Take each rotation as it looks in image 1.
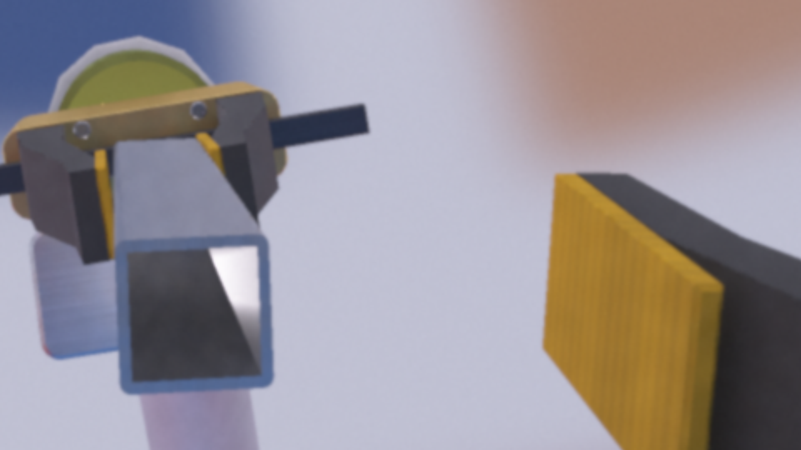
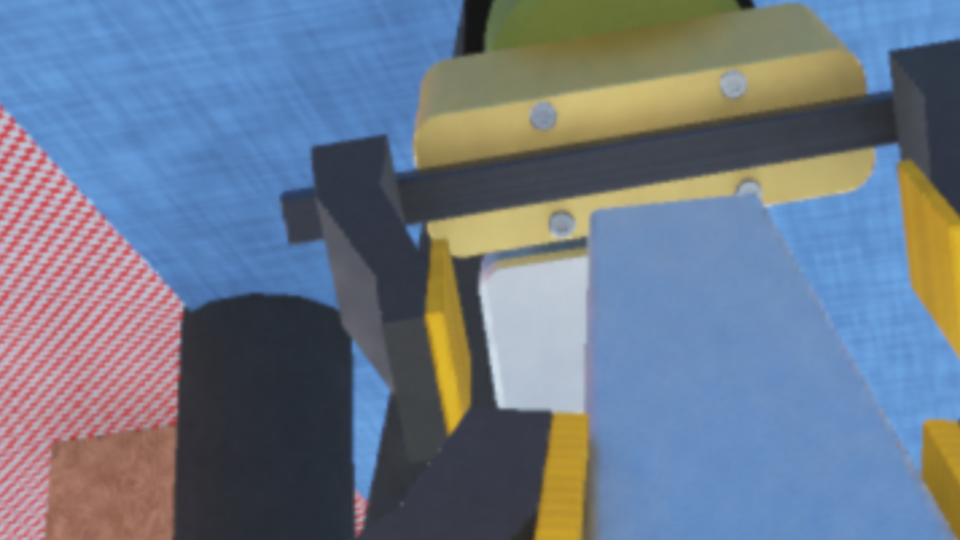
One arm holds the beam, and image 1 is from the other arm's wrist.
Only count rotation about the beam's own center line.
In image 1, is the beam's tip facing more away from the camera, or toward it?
toward

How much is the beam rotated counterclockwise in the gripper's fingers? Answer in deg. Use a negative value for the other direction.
-7.0

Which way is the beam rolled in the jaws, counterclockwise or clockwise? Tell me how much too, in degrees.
clockwise, 7.0 degrees
